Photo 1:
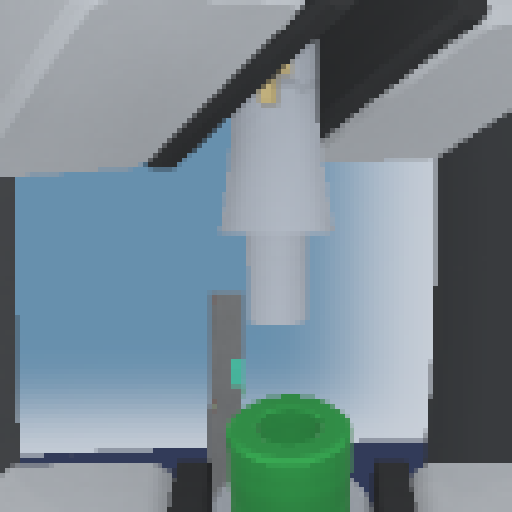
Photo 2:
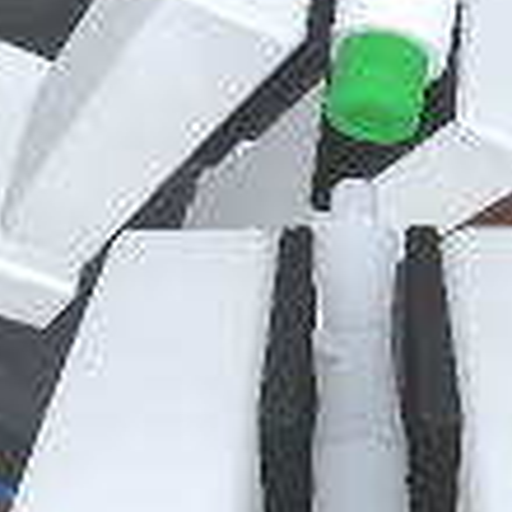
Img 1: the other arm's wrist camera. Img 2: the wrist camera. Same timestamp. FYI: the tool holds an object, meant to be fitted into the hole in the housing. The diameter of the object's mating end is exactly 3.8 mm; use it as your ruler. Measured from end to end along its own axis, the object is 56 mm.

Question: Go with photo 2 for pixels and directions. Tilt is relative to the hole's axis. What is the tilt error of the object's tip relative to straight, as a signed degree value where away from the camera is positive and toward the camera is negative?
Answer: +19°
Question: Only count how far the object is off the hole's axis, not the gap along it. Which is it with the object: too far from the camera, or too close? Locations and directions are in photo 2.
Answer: Too close to the camera, 1.1 mm.
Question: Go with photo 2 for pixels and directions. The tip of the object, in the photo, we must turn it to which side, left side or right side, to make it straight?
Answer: right
